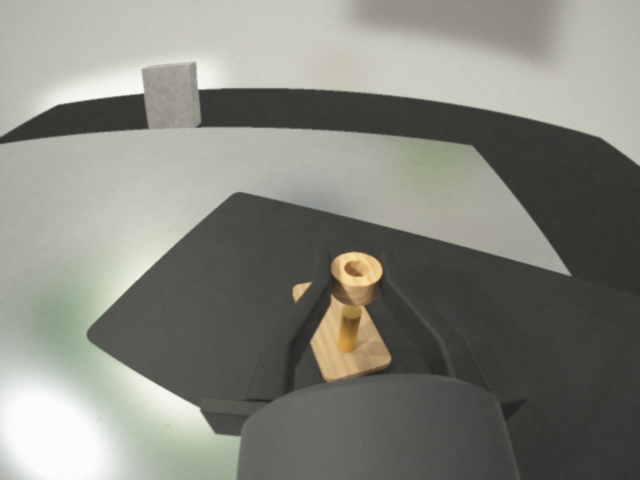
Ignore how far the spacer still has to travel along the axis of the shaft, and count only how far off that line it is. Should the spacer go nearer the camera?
Yes
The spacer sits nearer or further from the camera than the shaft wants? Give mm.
Further, 2.5 mm.
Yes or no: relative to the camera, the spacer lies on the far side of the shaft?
Yes
